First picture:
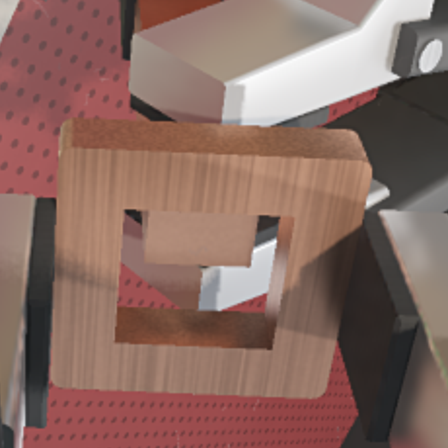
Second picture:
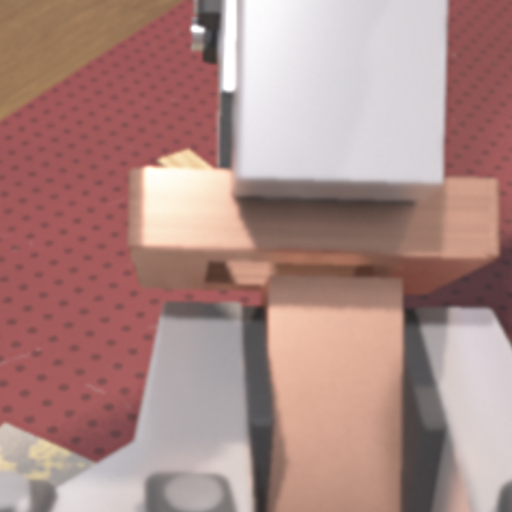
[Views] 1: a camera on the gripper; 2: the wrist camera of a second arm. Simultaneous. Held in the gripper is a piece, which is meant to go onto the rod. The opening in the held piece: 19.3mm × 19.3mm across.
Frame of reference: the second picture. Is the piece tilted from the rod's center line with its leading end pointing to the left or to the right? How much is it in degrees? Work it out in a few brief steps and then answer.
Leading end at (297, 275)
10 mm back along its center line: (298, 181)
If it were straight, that would be at (298, 181)
The difference has a component of 0.0 px to the right
At about 9.45 px/mm, that's 0.0 / 9.45 = 0.0 mm
Its tail end leans asin(0.0 / 10) = 0° that way
So: 0°
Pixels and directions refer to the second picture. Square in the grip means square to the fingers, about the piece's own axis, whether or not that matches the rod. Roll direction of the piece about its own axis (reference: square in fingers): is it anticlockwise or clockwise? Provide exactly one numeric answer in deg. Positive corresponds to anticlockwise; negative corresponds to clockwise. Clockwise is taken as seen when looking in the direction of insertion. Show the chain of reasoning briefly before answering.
Across its leading end, its midline runs from (133, 270) to (458, 279)
Square in the fingers, that would run from (133, 270) to (458, 279)
So it's rolled about 0°
So: 0
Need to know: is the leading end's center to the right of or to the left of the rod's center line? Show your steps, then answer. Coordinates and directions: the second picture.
Leading end at (297, 275), rod at (327, 284)
Gap along the axis ≈ 1.0 mm
Pushed straight on, it lands at (296, 284)
Its miss has a component of 31.0 px to the left
Scale that way ≈ 9.53 px/mm
Offset = 31.0 / 9.53 = 3.3 mm
So: left
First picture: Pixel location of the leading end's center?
(196, 246)
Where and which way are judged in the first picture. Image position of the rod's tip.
(202, 220)
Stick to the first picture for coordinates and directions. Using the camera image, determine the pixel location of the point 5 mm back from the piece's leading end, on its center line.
(199, 270)
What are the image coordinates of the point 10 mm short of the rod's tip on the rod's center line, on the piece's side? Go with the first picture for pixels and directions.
(209, 268)
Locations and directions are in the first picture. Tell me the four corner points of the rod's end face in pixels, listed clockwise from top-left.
(152, 171), (264, 176), (250, 267), (144, 263)
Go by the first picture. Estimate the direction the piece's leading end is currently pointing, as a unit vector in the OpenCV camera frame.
[0.02, -0.53, 0.85]
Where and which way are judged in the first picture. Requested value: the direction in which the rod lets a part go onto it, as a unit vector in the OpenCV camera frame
[0.02, -0.53, 0.85]
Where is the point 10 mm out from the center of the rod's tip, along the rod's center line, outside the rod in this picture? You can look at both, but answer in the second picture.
(329, 190)
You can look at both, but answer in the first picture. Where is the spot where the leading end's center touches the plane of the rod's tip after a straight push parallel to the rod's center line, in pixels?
(195, 242)
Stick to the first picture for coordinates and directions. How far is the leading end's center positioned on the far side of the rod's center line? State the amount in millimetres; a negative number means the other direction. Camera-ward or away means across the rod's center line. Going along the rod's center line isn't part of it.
3.0
